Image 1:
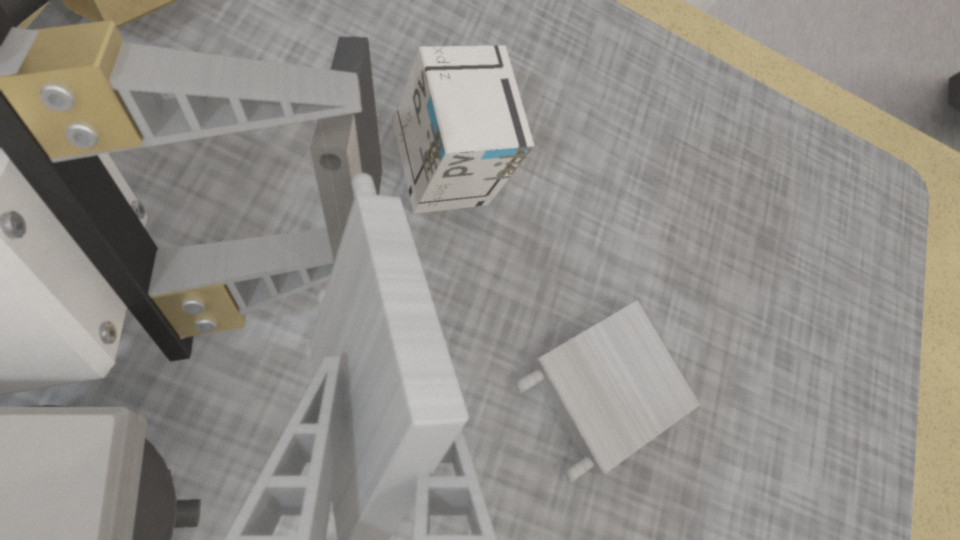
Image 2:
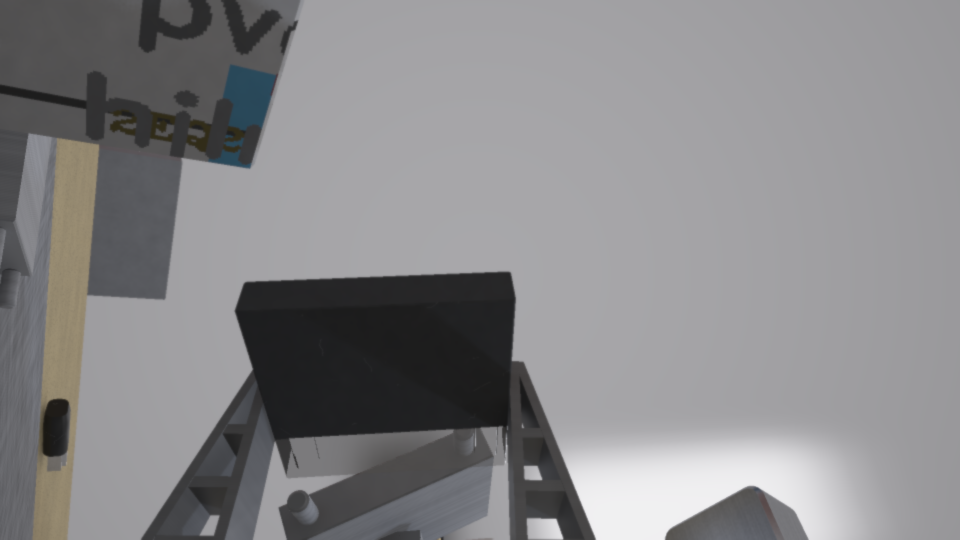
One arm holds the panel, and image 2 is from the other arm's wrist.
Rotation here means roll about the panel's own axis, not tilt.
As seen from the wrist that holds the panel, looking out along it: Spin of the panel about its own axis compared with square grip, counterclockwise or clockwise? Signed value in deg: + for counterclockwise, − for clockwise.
-20.2
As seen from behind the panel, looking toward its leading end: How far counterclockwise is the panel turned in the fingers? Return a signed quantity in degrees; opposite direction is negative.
-20.2
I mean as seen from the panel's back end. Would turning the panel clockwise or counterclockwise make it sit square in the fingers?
counterclockwise
